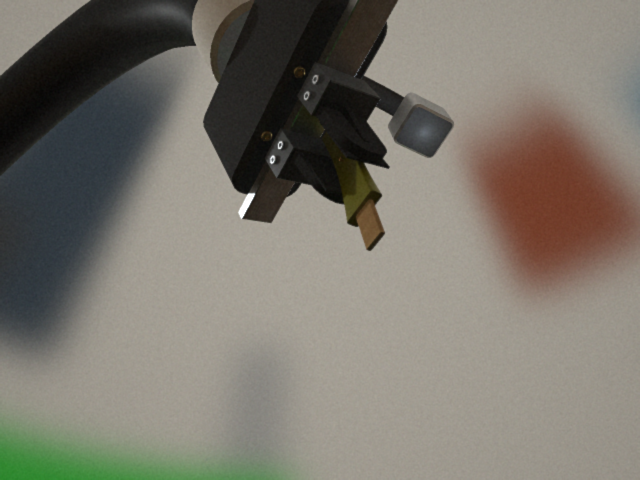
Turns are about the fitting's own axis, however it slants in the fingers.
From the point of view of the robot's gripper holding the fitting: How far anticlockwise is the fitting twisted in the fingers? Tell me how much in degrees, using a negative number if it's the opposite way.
2
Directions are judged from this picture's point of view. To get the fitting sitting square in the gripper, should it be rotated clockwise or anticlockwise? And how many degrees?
2° anticlockwise
